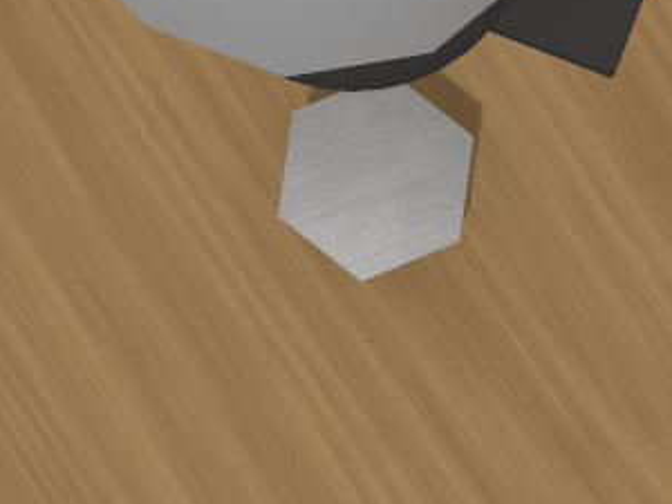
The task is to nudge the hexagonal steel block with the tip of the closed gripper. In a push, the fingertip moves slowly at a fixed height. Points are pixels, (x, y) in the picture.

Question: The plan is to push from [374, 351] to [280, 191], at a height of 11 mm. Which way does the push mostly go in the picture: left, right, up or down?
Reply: up

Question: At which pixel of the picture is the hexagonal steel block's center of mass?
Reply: [378, 176]

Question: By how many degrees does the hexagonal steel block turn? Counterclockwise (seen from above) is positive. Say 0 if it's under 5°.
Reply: -55
